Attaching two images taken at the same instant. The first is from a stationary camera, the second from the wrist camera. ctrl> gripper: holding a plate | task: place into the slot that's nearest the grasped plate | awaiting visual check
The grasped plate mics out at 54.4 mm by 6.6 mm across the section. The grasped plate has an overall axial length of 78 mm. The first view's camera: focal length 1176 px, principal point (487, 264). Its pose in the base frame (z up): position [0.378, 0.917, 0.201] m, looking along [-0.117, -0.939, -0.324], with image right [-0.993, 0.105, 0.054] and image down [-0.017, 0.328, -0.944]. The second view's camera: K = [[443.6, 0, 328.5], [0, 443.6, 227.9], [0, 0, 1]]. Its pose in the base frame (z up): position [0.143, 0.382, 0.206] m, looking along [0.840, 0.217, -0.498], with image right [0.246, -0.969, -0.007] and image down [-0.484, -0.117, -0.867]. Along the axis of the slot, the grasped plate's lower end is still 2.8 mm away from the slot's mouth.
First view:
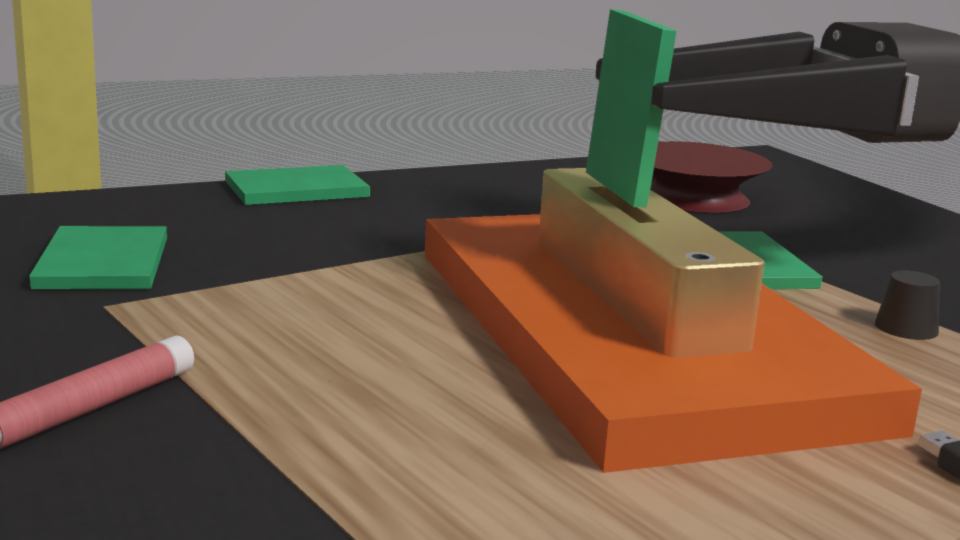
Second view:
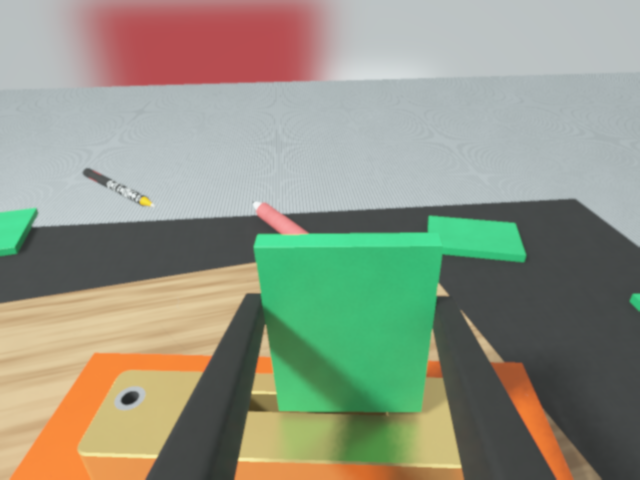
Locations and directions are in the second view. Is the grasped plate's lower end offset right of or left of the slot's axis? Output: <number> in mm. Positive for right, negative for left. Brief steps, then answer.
Bottom at (349, 404), slot at (314, 403)
Gap along the axis ≈ 2.8 mm
Pushed straight in, it lands at (349, 409)
Its miss has a component of 34.6 px right
Scale that way ≈ 2.53 px/mm
Offset = 34.6 / 2.53 = 13.7 mm
Answer: 13.7
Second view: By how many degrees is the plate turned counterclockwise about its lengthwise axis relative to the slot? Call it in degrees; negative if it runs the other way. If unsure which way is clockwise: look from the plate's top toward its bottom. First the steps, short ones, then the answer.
Across its bottom, its midline runs from (280, 403) to (419, 404)
Matched to the slot, that would run from (280, 403) to (420, 405)
So it's rolled about 0°
Answer: 0
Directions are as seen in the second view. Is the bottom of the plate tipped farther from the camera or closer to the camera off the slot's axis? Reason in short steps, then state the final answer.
If it were straight, the plate would be seen about 39° from end-on
It's seen about 35° from end-on
Its top leans 39 - 35 = 4° closer to the camera, so its bottom points farther from the camera
Answer: farther
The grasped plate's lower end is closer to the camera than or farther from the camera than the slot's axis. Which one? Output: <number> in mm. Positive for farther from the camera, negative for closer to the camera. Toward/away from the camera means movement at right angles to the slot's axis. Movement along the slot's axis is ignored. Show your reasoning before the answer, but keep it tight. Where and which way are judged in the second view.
The second view: bottom at (349, 404), slot at (314, 403)
The first view: bottom at (614, 189), slot at (622, 203)
Let g be the gap along the axis, d the offset away from the second view's camera, and s the offset to the right in the second view
s ≈ 13.7 mm
In the second view it looks -1.1 mm out along the axis: 0.63 g + 0.78 d - 0.04 s = -1.1
In the first view it looks 6.3 mm out along the axis: 0.96 g - 0.12 d + 0.24 s = 6.3
Solving: g = 2.8 mm, d = -2.9 mm
Answer: -2.9
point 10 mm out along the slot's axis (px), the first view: (624, 182)
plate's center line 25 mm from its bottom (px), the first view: (623, 136)
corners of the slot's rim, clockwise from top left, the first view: (588, 187), (605, 186), (658, 221), (639, 222)
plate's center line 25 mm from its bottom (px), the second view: (349, 361)
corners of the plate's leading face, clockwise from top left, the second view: (281, 396), (418, 397), (421, 412), (279, 411)
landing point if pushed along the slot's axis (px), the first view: (614, 195)
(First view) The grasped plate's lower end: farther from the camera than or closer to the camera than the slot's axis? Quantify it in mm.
13.5 mm farther
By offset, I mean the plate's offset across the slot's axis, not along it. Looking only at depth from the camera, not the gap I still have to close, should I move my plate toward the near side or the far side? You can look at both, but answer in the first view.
Toward the near side.
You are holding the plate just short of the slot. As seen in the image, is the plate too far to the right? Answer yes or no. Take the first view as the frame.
No
